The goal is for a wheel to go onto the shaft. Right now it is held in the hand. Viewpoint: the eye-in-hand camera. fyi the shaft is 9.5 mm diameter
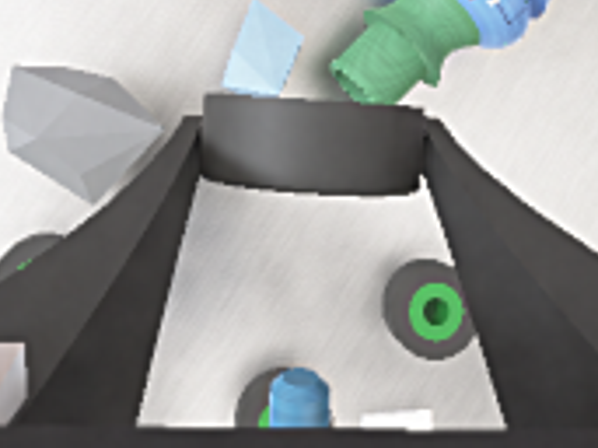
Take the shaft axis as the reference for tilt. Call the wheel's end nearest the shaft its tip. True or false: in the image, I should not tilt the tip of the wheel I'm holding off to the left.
True
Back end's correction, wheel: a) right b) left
b
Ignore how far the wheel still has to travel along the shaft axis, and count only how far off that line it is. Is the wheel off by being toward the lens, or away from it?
Away from the lens, 5.0 mm.
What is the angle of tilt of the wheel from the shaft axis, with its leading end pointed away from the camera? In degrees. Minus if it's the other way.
-11
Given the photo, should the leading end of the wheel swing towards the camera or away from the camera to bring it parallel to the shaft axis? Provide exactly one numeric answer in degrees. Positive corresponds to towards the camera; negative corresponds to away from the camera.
-11
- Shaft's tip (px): [300, 377]
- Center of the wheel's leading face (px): [309, 183]
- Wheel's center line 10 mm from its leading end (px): [313, 121]
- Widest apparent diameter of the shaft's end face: 37 px
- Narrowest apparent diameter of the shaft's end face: 19 px
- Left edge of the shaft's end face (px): [281, 376]
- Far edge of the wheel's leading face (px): [308, 174]
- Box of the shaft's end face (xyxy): [281, 367, 319, 386]
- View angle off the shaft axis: 62 deg
